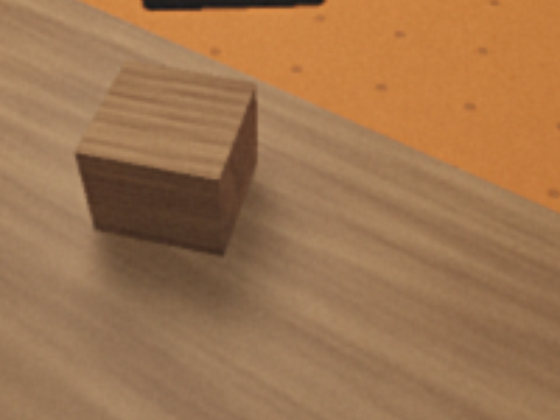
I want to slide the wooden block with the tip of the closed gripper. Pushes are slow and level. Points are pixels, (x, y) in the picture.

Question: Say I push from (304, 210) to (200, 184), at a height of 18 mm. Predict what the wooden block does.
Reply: It slides, and turns clockwise by about 15° (seen from above).
